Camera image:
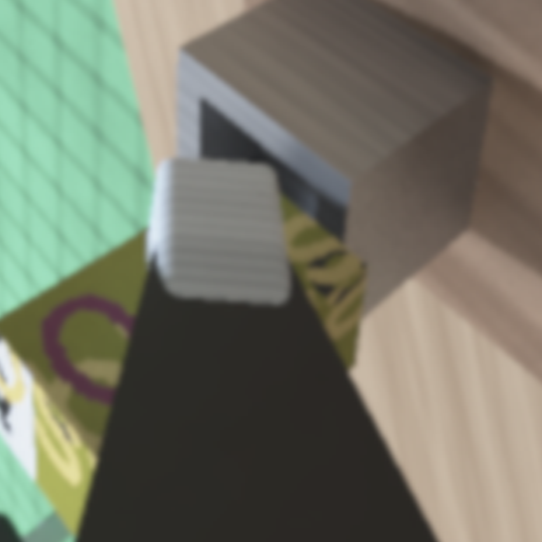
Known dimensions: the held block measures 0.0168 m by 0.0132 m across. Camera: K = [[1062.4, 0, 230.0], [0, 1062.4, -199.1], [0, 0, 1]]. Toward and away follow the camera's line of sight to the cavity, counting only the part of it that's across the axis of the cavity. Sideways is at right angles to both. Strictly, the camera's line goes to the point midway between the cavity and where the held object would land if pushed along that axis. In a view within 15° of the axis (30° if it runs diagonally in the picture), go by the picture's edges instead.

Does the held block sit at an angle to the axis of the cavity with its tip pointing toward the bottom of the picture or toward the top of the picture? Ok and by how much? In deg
Down, 1°
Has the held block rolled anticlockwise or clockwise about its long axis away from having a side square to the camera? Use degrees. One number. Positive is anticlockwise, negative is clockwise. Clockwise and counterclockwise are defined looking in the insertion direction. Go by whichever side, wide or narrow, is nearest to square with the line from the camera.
32
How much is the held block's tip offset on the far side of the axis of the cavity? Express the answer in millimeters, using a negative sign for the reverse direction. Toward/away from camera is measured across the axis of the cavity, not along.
-5.2
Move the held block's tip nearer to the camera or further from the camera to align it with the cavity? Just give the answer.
Further
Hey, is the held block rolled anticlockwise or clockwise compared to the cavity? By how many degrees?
Anticlockwise, 1°
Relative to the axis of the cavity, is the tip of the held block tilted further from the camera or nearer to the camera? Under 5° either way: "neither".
neither
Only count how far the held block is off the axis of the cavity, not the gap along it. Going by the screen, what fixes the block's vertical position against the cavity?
Bring it higher
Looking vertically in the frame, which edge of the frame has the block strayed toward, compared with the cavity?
The bottom edge
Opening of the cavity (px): (253, 190)
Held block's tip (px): (300, 263)
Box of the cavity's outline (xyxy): [198, 94, 317, 291]
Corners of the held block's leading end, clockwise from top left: (247, 166), (368, 265), (356, 365), (241, 261)
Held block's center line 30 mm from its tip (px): (48, 442)
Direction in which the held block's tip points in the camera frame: [0.75, -0.23, 0.62]
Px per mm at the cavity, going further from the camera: 4.7
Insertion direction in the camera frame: [0.74, -0.27, 0.61]
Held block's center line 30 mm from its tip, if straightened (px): (49, 452)
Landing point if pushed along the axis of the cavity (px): (319, 248)
